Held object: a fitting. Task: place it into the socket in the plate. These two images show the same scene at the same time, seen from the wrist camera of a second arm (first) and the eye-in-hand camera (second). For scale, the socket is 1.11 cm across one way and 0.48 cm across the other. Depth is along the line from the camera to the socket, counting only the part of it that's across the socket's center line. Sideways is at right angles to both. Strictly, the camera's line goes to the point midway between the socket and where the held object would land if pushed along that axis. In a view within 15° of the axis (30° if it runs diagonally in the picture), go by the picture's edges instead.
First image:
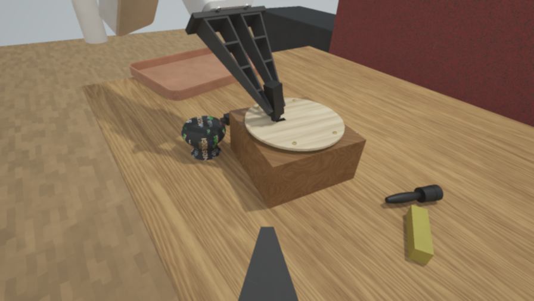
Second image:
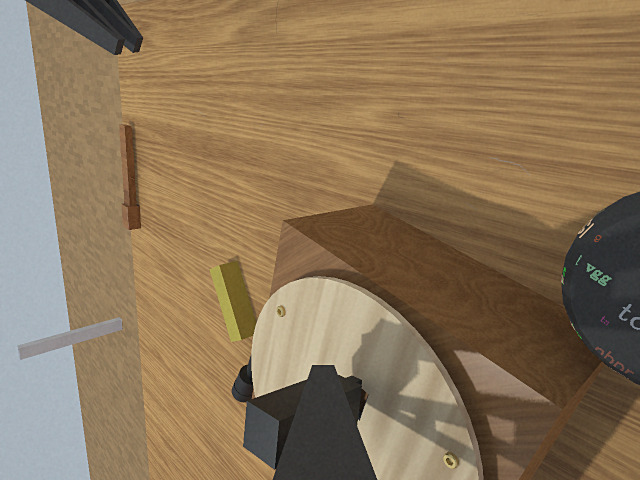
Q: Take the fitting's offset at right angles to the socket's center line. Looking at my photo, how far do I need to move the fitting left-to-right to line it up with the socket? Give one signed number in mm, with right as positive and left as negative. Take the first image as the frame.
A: +4.4 mm

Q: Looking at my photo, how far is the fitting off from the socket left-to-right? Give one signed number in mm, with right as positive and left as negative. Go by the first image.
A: -4.4 mm

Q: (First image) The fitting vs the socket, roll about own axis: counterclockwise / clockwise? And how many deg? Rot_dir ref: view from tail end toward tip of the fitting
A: Counterclockwise, 17.7°

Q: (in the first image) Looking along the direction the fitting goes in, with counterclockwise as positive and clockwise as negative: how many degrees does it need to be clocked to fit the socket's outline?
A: -17.7°

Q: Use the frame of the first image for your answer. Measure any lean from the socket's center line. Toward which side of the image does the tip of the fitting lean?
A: Right

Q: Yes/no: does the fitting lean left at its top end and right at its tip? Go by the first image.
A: yes

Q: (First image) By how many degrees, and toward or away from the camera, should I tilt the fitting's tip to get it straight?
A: 5.0 degrees, toward the camera.

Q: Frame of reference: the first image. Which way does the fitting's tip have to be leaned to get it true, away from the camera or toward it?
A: Toward

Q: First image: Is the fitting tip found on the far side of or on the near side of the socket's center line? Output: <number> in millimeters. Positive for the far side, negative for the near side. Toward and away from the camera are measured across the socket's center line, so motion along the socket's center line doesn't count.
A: -3.2

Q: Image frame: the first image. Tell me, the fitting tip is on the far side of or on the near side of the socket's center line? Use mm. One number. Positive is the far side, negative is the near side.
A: -3.2

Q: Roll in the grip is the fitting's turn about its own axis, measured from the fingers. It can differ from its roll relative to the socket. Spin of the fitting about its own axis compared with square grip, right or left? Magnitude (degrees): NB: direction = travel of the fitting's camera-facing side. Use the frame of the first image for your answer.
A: Left, 0.3°
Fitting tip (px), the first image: (276,119)
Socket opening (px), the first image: (280,119)
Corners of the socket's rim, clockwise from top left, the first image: (274,119), (283,117), (285,119), (276,121)
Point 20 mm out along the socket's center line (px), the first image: (281,102)
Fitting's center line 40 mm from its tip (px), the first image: (272,84)
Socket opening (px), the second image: (357,402)
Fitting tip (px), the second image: (355,392)
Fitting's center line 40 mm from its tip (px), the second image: (260,434)
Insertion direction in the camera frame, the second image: [0.72, -0.18, 0.67]
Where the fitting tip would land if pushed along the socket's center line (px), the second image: (360,389)
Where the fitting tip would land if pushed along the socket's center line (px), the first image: (275,121)

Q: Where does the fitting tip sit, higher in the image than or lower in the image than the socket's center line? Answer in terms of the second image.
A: Higher

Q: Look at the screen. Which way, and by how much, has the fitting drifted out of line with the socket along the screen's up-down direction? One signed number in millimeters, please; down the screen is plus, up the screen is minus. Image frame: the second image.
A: -2.9 mm

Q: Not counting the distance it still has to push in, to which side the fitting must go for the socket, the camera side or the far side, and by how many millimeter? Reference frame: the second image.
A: To the far side, 4.6 mm.

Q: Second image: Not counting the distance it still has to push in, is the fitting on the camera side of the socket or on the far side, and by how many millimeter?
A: On the camera side, 4.6 mm.
